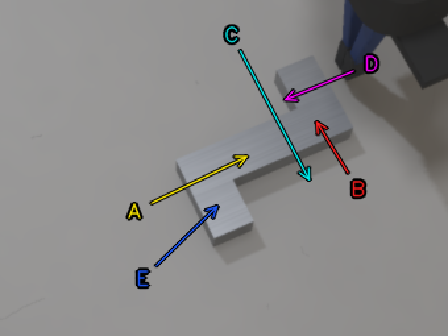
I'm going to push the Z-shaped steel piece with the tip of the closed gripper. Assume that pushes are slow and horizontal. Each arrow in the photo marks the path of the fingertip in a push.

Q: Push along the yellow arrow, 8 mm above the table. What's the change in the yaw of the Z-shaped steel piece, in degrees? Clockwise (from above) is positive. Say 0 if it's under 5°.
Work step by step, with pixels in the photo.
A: The push goes from [151, 203] to [246, 156].
In the photo, it goes mostly right.
The center of mass is at [264, 148].
The push's line passes through the center of mass.
Pushing right, through the center of mass, slides it with almost no turn.
Answer: 0
